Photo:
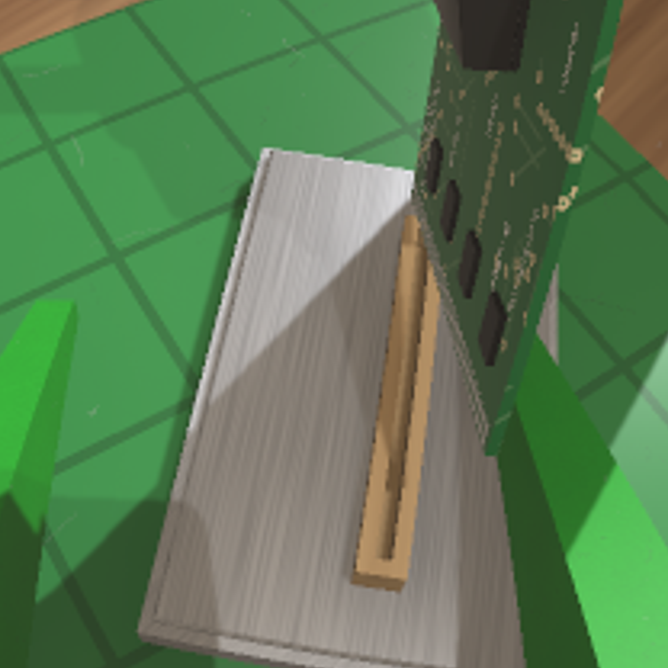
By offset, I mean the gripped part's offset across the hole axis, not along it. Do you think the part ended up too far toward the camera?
No
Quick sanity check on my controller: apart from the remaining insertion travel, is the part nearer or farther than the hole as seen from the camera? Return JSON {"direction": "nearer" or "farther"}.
{"direction": "farther"}
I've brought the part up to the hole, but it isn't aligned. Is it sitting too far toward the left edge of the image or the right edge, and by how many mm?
The right edge, 2.4 mm
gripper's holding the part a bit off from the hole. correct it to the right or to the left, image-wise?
to the left
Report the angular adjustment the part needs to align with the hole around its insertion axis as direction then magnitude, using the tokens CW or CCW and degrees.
CW 10.7
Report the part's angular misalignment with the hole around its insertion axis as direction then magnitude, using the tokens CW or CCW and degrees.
CCW 10.7
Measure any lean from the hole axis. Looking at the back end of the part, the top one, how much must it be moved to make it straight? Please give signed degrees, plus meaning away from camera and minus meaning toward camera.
-20.0°
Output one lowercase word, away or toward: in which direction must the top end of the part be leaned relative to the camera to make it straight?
toward
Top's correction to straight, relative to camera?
20.0° toward the camera.
